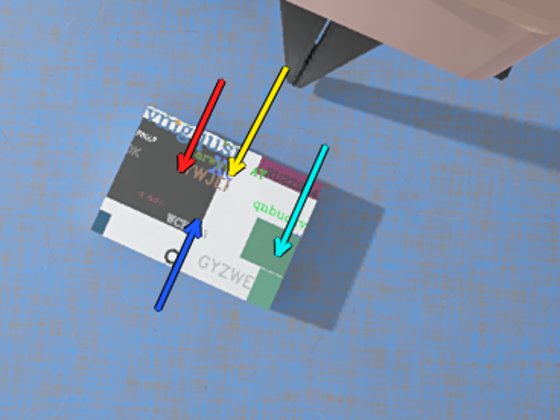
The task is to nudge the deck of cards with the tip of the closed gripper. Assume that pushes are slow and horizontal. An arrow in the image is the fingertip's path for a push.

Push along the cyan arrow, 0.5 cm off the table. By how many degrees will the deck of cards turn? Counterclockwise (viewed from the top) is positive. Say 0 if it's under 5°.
-35
